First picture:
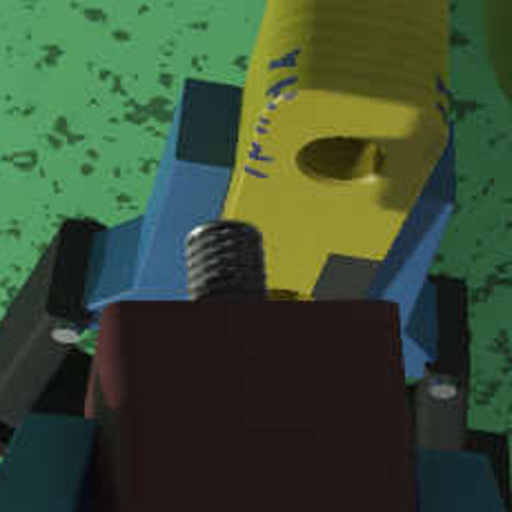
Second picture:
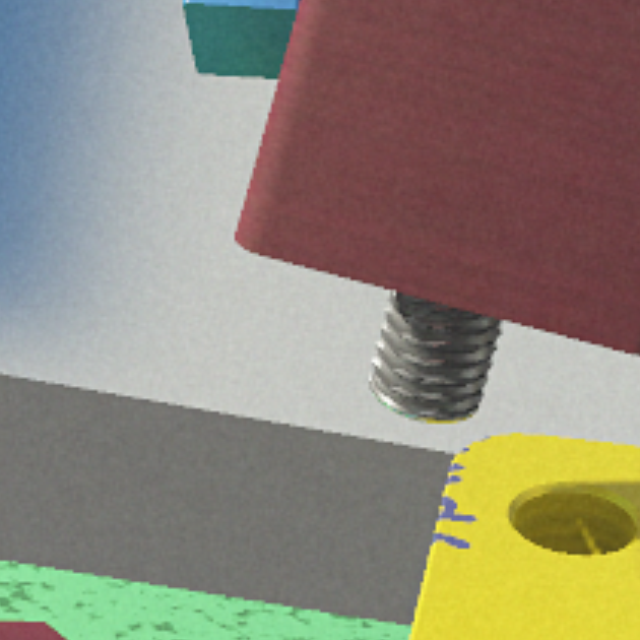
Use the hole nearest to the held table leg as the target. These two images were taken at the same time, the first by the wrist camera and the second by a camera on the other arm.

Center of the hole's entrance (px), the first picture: (342, 162)
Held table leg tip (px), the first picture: (223, 236)
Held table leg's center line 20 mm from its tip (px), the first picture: (235, 389)
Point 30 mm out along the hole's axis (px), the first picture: (330, 380)
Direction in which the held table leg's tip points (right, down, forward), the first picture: [-0.09, -0.82, 0.56]
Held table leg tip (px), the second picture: (423, 395)
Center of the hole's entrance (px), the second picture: (575, 517)
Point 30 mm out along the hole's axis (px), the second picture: (610, 203)
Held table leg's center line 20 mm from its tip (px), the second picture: (480, 183)
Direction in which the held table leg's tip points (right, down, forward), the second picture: [-0.25, 0.90, 0.36]
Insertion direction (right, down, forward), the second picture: [-0.09, 0.93, 0.37]
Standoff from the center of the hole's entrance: 11.9 mm
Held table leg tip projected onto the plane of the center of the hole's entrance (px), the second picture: (415, 516)
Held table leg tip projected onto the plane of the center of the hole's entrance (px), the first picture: (232, 156)
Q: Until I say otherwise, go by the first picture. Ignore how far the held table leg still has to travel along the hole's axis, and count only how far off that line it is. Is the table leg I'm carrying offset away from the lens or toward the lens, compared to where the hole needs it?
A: It's offset away from the lens.
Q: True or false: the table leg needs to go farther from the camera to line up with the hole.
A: False
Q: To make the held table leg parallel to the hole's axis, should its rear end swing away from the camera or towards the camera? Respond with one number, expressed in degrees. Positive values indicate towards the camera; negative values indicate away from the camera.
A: +1.0
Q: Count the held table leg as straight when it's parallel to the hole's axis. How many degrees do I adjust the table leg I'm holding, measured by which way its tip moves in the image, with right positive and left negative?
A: 9.5°
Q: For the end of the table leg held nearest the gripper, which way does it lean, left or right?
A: right
